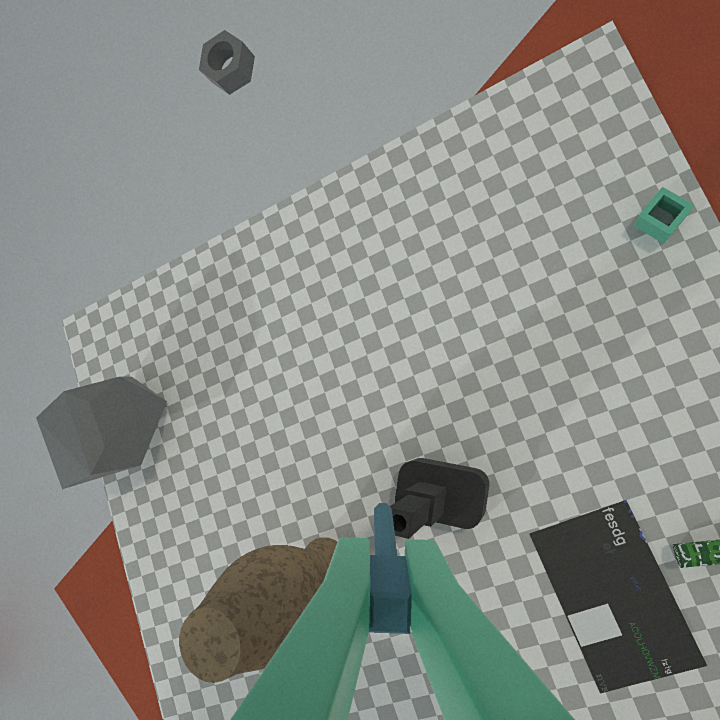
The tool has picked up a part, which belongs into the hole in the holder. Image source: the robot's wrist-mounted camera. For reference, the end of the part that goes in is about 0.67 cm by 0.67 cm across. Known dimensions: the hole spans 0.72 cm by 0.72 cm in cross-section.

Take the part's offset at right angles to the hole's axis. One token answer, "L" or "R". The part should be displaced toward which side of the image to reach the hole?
L
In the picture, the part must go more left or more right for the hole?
More left
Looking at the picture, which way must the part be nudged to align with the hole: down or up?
Down
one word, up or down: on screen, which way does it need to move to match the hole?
down
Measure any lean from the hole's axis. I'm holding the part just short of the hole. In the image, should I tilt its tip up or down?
Down
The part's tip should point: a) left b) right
b
